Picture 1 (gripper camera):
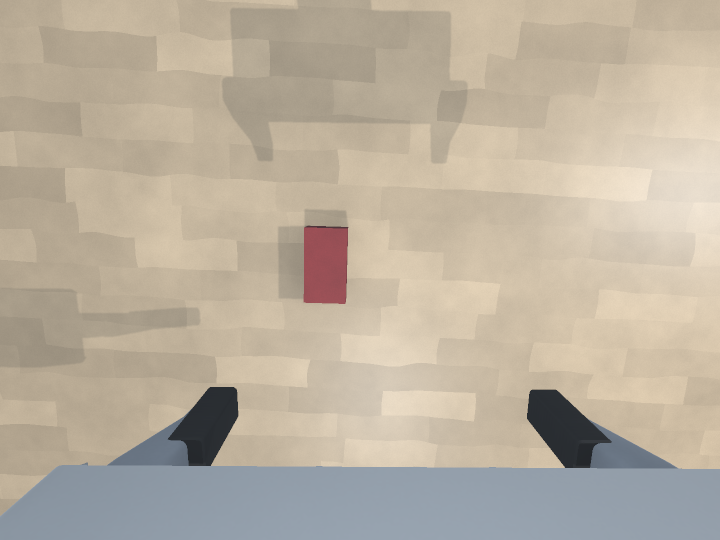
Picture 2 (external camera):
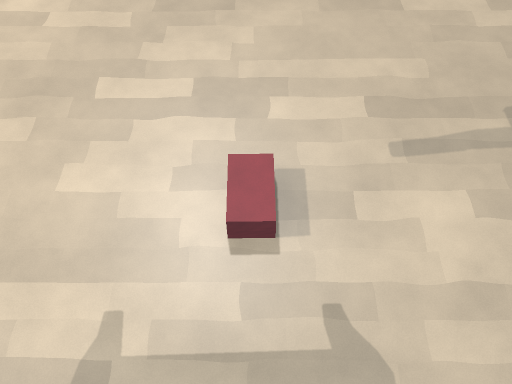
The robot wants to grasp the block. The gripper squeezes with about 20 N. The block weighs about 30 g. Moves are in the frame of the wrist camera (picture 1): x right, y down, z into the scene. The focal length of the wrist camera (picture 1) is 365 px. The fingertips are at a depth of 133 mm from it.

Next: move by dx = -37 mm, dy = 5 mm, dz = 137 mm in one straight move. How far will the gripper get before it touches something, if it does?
All the way

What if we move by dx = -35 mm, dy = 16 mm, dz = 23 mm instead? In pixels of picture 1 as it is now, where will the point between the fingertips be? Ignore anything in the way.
(297, 422)

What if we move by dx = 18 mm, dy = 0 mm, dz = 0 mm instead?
(433, 403)

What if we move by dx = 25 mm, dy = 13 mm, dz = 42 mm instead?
(430, 398)

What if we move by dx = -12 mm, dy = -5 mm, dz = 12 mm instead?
(350, 380)
